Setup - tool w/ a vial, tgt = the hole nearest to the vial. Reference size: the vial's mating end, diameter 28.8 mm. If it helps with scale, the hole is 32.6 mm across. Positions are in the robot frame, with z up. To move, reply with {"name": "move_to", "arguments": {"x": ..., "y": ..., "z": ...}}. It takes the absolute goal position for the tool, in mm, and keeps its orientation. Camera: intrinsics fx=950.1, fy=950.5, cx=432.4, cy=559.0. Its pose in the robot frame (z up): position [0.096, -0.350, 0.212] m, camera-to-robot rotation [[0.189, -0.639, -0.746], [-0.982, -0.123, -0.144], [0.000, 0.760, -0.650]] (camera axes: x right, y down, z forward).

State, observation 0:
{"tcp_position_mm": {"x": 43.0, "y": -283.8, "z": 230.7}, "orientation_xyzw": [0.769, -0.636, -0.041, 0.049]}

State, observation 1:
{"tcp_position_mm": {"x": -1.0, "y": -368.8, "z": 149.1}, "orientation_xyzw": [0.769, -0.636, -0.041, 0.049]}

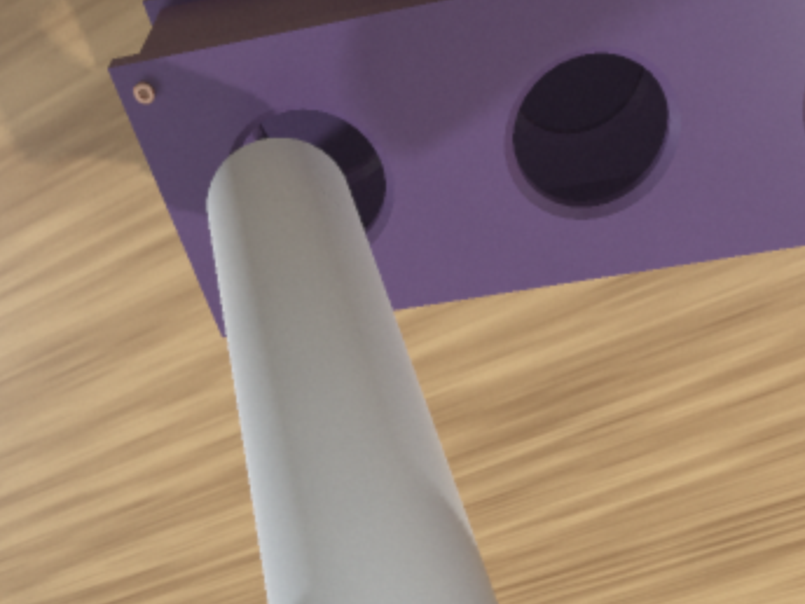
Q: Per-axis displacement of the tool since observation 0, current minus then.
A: {"x": -44.0, "y": -85.0, "z": -81.6}
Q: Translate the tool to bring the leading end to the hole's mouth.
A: {"name": "move_to", "arguments": {"x": -4.7, "y": -374.1, "z": 133.6}}
